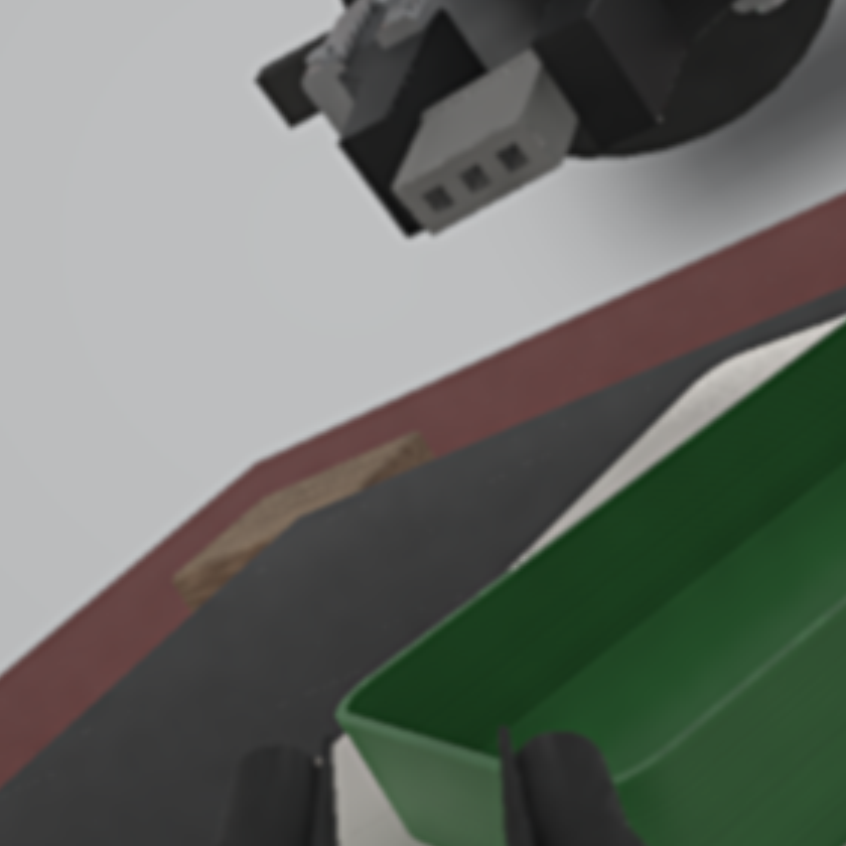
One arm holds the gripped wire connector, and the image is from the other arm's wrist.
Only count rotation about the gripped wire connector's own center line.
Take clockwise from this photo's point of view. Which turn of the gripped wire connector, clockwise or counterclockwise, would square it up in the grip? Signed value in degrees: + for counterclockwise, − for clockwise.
-4
